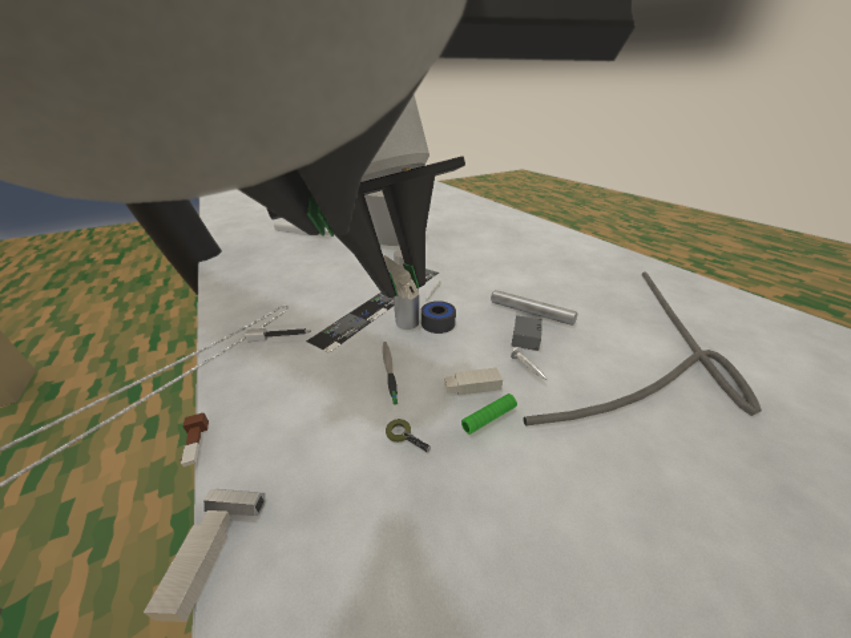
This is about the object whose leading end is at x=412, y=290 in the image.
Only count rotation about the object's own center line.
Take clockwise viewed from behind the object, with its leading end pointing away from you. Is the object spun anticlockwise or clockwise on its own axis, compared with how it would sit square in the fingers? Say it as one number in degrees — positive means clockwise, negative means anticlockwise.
13

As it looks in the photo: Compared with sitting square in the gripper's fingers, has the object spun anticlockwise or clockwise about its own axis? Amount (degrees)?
anticlockwise, 13 degrees
